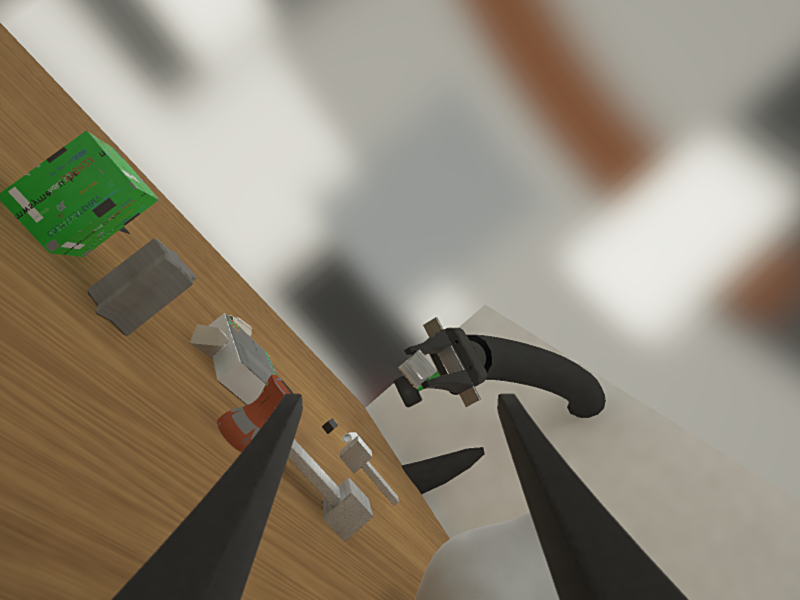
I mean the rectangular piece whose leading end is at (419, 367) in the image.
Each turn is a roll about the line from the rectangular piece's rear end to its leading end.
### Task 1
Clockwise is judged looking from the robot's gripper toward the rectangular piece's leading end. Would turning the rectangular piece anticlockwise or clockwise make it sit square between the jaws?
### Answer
Anticlockwise
